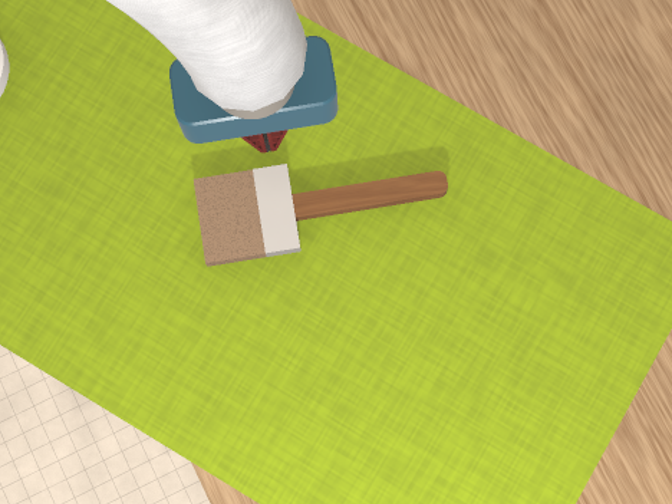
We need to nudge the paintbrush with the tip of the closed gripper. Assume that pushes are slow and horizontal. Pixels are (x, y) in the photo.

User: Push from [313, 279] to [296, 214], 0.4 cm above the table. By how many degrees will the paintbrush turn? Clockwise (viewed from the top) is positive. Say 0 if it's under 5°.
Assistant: 0
